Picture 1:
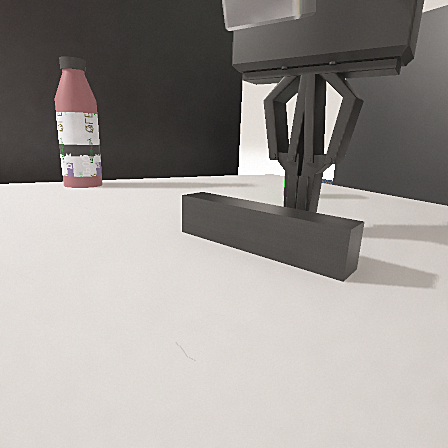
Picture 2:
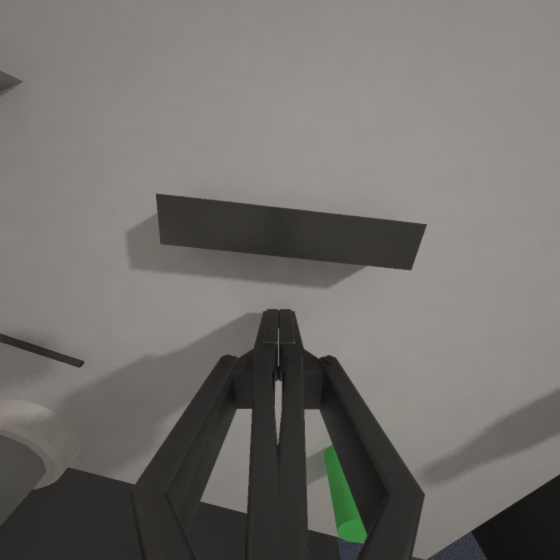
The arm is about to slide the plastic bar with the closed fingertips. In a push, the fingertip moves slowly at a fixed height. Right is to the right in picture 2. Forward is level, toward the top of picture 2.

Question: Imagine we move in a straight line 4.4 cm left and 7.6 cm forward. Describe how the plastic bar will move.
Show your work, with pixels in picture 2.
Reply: The push goes from [278, 325] to [195, 201].
In picture 2, it goes mostly up.
The center of mass is at [290, 230].
The push's line passes left of the center of mass.
Pushing up, left of the center of mass, turns it clockwise.
Answer: It slides, and turns clockwise by about 25° (seen from above).
